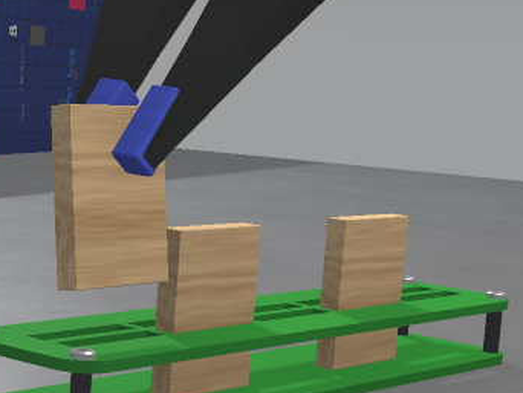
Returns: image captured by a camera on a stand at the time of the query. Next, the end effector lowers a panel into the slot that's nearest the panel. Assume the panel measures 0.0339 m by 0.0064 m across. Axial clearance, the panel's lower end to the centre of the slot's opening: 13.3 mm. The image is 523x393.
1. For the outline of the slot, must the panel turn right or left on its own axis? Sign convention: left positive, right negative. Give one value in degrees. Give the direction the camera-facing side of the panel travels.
0

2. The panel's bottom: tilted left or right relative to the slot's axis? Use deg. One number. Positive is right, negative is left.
6

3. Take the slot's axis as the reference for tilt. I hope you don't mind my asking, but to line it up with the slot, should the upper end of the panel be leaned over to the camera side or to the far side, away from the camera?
Camera side

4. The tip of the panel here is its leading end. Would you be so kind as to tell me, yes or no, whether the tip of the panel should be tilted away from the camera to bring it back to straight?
Yes

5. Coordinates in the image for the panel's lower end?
[114, 285]

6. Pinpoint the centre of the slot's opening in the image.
[111, 338]

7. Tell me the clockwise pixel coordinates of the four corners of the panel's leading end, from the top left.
[57, 290], [149, 281], [168, 281], [76, 290]

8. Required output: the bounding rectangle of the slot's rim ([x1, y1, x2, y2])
[53, 330, 165, 347]

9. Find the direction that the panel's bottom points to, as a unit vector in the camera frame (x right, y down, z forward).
[0.03, 1.00, 0.05]

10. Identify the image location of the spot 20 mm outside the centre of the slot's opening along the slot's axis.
[116, 259]

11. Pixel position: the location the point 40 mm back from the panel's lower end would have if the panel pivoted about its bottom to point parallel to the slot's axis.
[125, 124]

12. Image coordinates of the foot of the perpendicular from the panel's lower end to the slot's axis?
[114, 285]

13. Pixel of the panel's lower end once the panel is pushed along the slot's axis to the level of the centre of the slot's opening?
[110, 338]
